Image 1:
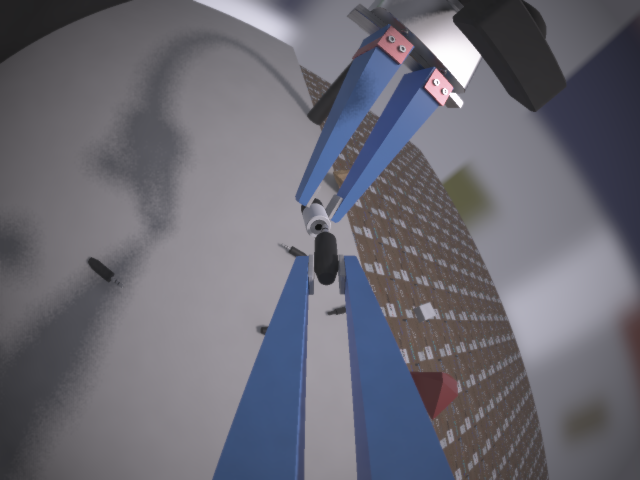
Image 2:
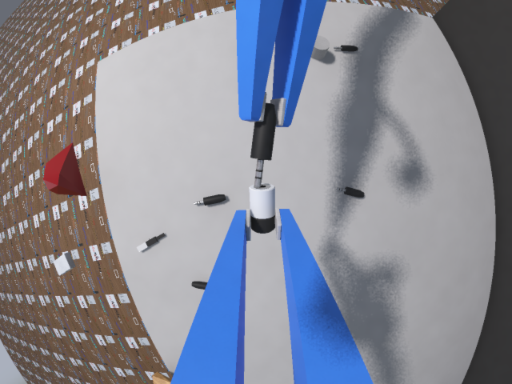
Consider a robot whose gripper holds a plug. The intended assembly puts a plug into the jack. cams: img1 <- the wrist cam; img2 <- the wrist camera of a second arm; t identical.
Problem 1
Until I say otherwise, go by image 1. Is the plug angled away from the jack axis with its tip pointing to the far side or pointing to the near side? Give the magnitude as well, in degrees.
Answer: far side, 3.4°
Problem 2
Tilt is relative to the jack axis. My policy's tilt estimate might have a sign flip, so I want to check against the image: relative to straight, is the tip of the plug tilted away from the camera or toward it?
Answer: The tip is tilted away from the camera.
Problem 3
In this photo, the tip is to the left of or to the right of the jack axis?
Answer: right
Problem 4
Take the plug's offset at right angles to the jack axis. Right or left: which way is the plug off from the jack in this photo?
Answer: It's off to the right.
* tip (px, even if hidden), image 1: [325, 226]
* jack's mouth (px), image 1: [318, 227]
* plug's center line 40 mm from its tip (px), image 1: [326, 277]
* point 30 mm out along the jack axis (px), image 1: [330, 262]
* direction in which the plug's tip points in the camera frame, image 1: [-0.01, -0.57, 0.82]
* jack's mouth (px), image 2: [262, 186]
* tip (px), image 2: [257, 186]
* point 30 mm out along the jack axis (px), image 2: [260, 127]
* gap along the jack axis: 0.7 mm
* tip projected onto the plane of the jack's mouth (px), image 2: [257, 187]
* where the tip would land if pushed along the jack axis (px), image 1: [324, 225]
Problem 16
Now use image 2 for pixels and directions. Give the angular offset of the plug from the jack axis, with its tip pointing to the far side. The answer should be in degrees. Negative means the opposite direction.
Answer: -5.9
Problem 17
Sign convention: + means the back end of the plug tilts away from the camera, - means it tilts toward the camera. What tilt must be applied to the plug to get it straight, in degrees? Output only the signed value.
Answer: -5.9
